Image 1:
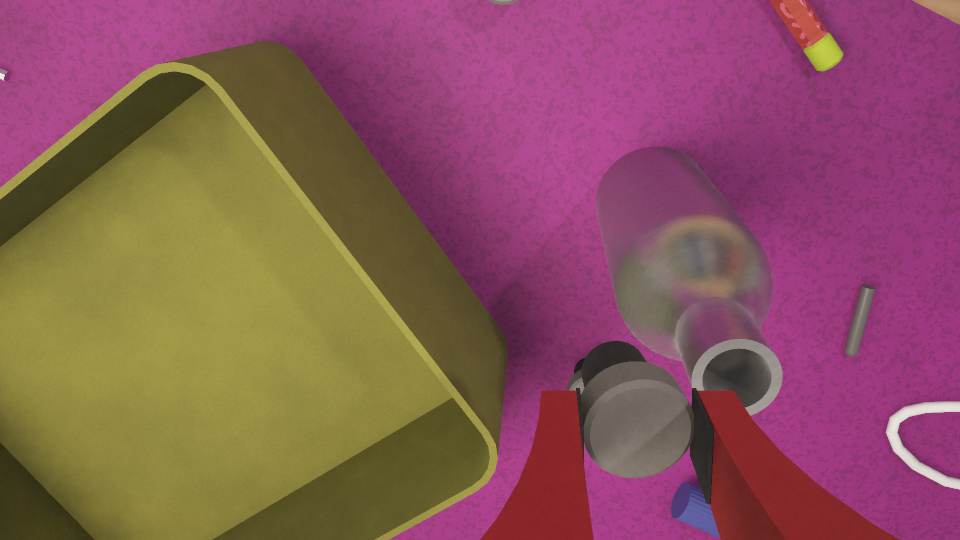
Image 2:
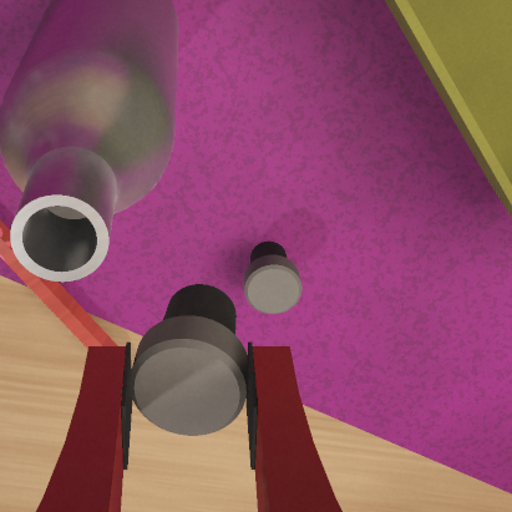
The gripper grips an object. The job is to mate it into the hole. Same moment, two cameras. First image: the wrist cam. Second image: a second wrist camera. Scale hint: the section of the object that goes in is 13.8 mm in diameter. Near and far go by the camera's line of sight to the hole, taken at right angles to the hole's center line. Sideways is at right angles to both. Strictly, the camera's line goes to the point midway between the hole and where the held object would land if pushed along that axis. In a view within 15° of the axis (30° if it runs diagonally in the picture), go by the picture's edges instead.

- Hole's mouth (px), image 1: (736, 379)
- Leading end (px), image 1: (613, 370)
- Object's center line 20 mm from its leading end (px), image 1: (636, 423)
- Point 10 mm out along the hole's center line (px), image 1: (748, 402)
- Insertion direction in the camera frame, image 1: [0.08, -0.33, 0.94]
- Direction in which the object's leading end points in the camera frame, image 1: [-0.04, -0.33, 0.94]
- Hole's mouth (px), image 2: (59, 239)
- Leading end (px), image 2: (201, 314)
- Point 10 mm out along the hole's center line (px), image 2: (53, 265)
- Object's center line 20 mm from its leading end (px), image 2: (189, 380)
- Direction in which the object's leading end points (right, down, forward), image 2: [0.12, -0.41, 0.91]
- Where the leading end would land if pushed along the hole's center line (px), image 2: (200, 278)
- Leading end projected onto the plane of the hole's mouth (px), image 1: (608, 342)
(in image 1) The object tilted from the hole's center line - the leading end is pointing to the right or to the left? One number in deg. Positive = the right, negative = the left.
-6
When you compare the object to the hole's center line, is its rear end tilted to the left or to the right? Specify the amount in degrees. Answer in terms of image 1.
Right, 6°
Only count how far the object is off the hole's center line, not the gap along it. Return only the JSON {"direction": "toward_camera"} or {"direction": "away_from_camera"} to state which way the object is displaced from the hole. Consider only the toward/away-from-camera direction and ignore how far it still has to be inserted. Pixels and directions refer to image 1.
{"direction": "toward_camera"}
